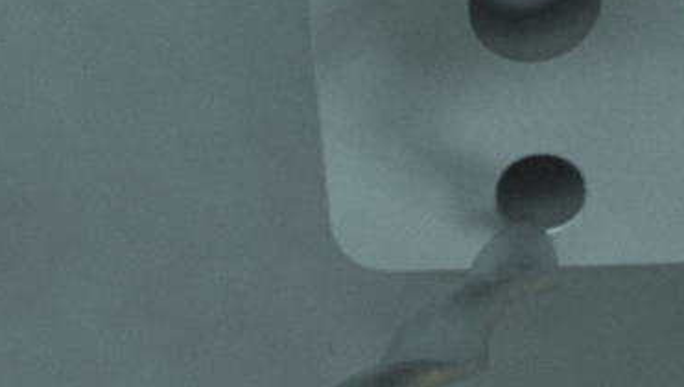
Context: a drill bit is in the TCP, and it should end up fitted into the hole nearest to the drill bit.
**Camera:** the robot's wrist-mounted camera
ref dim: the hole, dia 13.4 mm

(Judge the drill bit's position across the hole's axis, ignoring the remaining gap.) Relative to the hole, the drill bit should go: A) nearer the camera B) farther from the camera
A
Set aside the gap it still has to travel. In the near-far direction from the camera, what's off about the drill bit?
It's too far from the camera.
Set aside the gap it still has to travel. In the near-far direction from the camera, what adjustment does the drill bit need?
Move it nearer the camera.
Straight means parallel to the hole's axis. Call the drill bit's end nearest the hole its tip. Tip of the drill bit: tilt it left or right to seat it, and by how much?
Left by 20°
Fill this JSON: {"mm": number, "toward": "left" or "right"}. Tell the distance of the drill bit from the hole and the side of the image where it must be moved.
{"mm": 2, "toward": "right"}
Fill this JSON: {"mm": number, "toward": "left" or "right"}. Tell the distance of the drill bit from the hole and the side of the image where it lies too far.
{"mm": 2, "toward": "left"}
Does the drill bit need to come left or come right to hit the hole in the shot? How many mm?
Right, 2 mm
